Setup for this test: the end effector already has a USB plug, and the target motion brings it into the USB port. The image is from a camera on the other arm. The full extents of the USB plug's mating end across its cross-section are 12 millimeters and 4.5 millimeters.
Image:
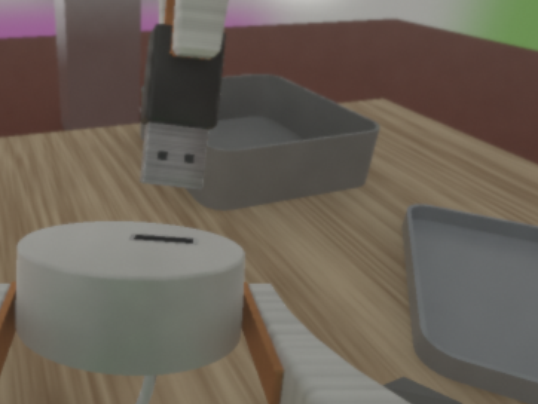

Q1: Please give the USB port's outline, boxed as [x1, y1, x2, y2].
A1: [133, 234, 193, 244]
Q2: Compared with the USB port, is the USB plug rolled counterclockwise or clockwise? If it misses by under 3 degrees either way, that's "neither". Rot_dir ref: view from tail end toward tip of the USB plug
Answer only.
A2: counterclockwise
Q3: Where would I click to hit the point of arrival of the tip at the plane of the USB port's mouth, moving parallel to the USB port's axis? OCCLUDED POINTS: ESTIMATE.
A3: (167,244)
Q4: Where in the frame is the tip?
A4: (170,185)
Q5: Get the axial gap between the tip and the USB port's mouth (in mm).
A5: 12 mm
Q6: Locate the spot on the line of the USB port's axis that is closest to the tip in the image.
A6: (166,183)
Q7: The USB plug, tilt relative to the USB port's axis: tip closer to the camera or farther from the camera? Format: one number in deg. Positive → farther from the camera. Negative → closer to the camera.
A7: -6
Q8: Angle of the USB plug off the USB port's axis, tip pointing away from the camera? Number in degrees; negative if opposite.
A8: -6
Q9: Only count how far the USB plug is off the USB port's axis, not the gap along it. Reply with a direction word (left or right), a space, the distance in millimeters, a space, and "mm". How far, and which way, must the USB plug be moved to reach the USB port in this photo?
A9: left 1 mm
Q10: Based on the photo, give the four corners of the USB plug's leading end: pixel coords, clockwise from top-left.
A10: (139,182), (197,188), (202,189), (142,183)
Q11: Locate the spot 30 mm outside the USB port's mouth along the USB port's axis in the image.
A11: (169,95)
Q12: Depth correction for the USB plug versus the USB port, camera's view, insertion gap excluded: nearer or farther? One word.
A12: farther
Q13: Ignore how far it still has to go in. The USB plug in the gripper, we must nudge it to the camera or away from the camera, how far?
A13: Away from the camera, 5 mm.
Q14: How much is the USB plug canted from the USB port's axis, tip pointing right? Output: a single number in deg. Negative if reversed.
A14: -3
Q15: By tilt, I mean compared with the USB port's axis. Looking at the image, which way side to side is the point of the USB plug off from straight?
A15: Left
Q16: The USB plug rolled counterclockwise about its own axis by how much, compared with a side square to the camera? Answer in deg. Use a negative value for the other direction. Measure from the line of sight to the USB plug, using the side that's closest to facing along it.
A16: 11
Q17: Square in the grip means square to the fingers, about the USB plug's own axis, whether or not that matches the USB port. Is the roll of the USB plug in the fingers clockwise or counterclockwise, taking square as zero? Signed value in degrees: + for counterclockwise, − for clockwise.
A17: 0
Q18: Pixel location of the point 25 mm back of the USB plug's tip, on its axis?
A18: (183,61)
